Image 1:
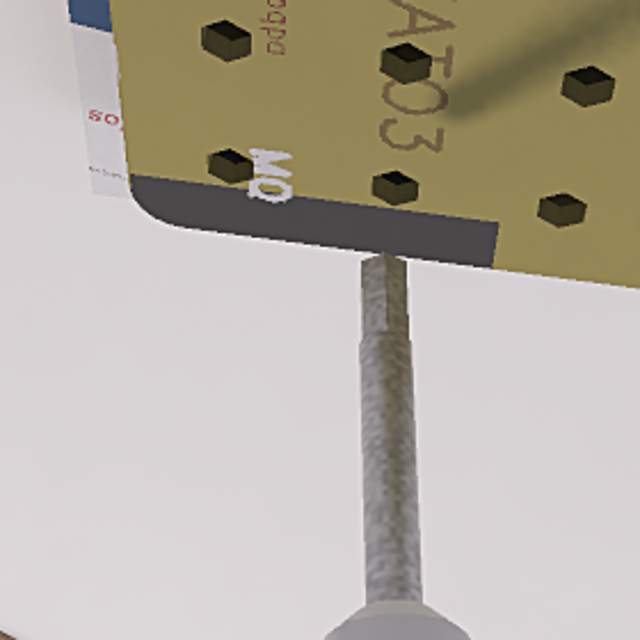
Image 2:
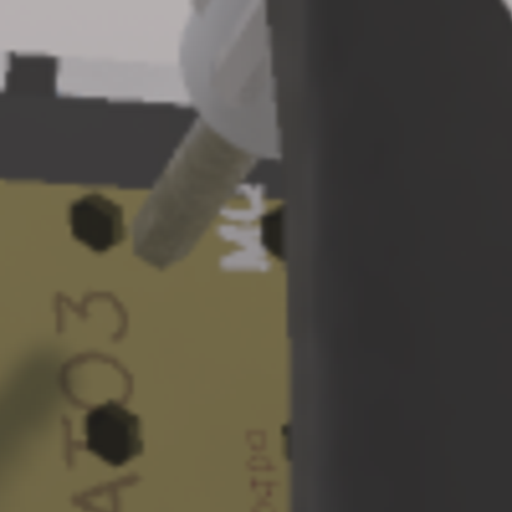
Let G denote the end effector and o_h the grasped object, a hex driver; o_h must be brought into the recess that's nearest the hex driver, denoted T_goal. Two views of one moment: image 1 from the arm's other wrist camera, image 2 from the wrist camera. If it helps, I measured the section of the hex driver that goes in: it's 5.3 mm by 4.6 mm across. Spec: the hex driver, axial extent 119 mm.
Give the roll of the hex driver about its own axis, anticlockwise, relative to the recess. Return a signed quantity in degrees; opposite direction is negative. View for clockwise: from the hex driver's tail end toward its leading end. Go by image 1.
0
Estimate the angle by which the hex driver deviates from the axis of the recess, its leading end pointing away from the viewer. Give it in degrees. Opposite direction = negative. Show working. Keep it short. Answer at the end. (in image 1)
If it were straight, the hex driver would be seen about 52° from end-on
It's seen about 52° from end-on
Its tail end leans 52 - 52 = 0°
Answer: 0
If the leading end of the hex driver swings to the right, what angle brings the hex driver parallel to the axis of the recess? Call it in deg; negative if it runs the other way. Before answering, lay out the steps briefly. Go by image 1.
Leading end at [382, 266]
30 mm back along its center line: [391, 519]
If it were straight, that would be at [338, 516]
The difference has a component of 52.4 px to the right
At about 10.53 px/mm, that's 52.4 / 10.53 = 5.0 mm
Its tail end leans asin(5.0 / 30) = 10° that way, so its leading end points to the left
Answer: 10
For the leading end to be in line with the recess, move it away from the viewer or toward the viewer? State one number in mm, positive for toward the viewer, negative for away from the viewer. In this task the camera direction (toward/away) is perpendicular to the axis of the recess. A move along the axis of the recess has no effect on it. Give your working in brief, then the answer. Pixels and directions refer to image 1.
Image 1: leading end at [382, 266], recess at [395, 188]
Image 2: leading end at [158, 240], recess at [97, 222]
Let g be the gap along the axis, d the offset away from image 1's camera, and s the offset to the right in image 1
s ≈ 0.2 mm
In image 1 it looks 7.9 mm out along the axis: 0.76 g + 0.65 d = 7.9
In image 2 it looks 4.4 mm across the axis (down is positive): -0.73 d - 0.69 s = 4.4
Solving: g = 15.7 mm, d = -6.2 mm
Answer: -6.2
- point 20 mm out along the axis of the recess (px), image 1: [368, 336]
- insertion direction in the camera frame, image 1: [0.17, -0.88, 0.45]
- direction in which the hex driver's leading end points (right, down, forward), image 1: [0.00, -0.89, 0.46]
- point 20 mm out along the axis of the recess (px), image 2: [177, 154]
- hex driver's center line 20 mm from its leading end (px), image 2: [208, 168]
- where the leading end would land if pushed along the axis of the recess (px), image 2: [96, 289]
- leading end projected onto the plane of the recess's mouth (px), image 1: [403, 150]
